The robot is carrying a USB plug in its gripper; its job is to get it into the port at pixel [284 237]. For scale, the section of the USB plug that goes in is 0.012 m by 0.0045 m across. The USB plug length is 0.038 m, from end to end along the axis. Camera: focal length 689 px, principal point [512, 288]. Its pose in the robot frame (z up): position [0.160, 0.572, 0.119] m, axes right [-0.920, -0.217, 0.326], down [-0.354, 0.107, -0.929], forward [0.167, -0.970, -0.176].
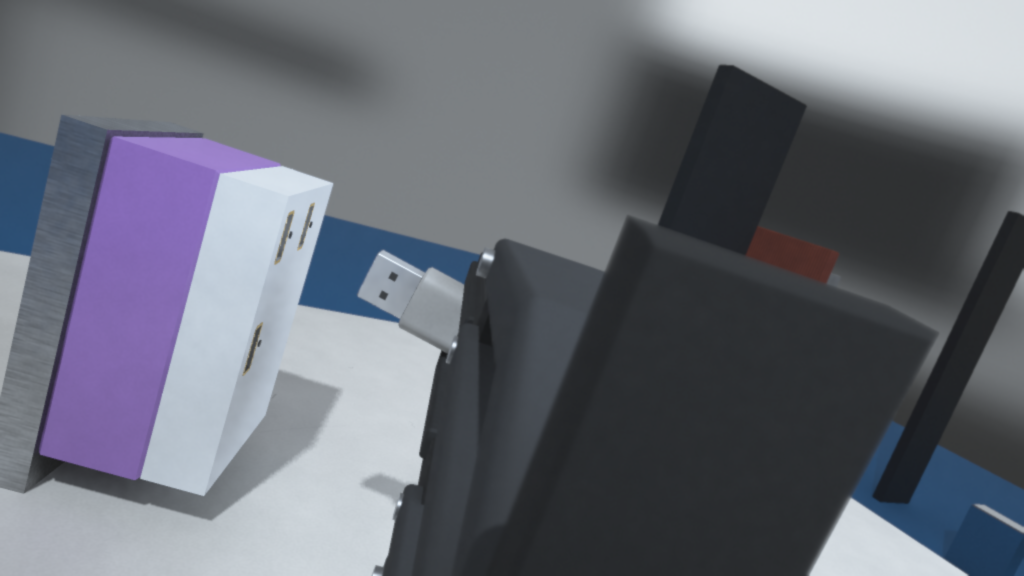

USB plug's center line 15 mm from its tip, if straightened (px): [429, 291]
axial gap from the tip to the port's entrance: 24 mm
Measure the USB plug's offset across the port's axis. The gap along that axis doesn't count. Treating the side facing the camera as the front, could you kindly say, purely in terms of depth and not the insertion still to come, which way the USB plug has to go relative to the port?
Toward the back
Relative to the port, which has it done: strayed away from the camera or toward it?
toward
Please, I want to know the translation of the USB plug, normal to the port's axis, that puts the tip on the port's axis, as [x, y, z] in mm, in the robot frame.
[3.2, -10.6, -0.5]
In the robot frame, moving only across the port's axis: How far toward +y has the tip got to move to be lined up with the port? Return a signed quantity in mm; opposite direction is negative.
-11
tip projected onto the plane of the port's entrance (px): [272, 241]
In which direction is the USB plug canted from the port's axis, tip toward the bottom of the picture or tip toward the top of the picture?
up
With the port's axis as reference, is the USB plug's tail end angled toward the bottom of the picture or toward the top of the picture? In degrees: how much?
11° down
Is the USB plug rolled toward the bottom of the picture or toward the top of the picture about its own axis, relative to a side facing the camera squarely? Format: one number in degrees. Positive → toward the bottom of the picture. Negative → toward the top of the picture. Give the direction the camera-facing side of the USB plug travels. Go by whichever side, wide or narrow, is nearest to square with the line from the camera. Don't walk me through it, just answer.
18
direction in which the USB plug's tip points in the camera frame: [-0.88, -0.48, -0.07]
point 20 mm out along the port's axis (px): [361, 262]
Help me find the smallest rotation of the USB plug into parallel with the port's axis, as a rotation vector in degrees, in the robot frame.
[-3, 9, 5]
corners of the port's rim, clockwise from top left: [288, 215], [293, 213], [280, 258], [275, 261]
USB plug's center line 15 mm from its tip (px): [424, 302]
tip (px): [369, 272]
